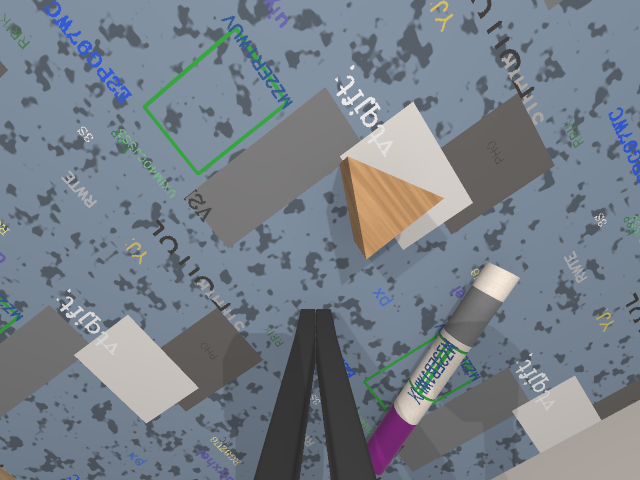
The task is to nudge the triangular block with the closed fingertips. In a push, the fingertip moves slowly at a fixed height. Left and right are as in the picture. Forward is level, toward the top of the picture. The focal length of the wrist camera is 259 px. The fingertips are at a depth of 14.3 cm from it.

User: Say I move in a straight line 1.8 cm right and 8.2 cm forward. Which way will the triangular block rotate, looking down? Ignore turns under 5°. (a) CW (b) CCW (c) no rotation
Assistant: a

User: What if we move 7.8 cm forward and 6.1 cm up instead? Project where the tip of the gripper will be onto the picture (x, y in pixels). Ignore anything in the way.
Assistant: (314, 170)
